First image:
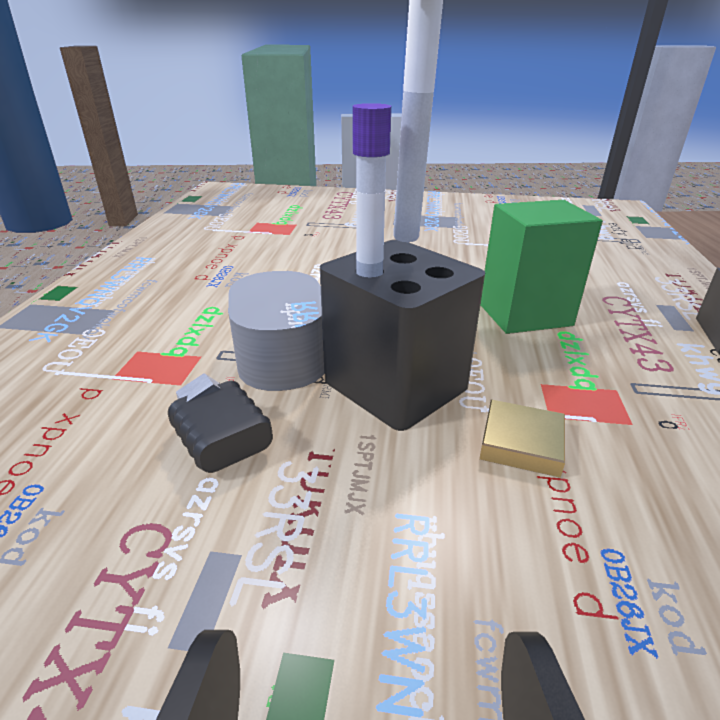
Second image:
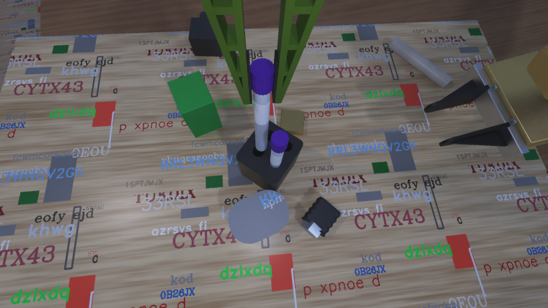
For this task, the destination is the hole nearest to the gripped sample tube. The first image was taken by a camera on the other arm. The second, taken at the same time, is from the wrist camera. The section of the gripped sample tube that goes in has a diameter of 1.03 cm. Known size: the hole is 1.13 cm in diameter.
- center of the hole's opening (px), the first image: (403, 258)
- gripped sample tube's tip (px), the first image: (406, 237)
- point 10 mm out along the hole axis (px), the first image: (404, 234)
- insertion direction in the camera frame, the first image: [-0.01, 0.83, 0.55]
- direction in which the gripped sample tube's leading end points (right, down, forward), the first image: [-0.04, 0.83, 0.56]
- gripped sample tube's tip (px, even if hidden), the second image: (261, 146)
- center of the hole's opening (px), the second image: (258, 151)
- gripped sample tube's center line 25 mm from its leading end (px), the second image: (261, 134)
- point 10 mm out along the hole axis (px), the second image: (258, 147)
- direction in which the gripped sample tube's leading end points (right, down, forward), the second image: [-0.05, 0.35, 0.94]
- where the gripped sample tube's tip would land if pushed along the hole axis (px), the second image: (261, 150)
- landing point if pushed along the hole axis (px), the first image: (404, 261)
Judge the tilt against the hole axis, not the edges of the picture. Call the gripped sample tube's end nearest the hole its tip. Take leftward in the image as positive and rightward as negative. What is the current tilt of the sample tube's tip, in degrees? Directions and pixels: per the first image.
2°
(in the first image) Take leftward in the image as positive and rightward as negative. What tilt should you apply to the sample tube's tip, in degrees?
-2°
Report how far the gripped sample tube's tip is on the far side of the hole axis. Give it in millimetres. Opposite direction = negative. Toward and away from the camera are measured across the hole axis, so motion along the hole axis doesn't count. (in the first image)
-3
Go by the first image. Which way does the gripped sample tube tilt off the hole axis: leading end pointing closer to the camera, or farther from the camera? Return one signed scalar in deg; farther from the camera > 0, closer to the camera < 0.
0
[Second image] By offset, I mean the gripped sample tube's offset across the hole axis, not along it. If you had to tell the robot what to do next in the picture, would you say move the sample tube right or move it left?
I'd say move it left.
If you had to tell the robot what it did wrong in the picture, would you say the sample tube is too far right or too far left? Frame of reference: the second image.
I'd say it's too far right.
